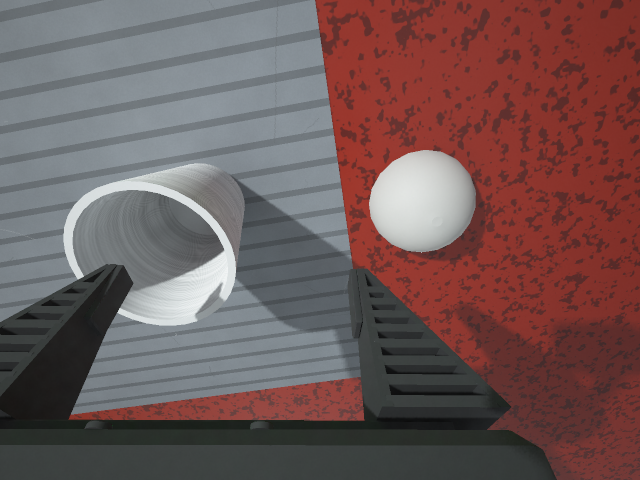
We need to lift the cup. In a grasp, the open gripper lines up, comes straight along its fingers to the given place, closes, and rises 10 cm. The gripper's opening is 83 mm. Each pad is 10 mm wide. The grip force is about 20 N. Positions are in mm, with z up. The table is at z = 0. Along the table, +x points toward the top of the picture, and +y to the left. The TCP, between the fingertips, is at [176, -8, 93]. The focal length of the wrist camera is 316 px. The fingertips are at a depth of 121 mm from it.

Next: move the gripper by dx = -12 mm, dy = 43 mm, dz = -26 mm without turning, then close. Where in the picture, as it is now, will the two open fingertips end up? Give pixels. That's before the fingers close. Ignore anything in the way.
[73, 266] and [251, 268]

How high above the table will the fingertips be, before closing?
67 mm

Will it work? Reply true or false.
true

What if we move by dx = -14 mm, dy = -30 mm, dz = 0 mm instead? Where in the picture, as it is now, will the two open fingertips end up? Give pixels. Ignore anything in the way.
[215, 302] and [421, 305]

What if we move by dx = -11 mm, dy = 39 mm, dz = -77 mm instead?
[135, 221] and [272, 224]

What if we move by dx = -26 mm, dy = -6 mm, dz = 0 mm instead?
[160, 327] and [359, 329]

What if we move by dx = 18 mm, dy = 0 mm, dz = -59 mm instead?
[178, 182] and [338, 186]

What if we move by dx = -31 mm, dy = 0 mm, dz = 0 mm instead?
[150, 335] and [346, 337]

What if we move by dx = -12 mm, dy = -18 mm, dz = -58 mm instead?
[222, 235] and [370, 238]
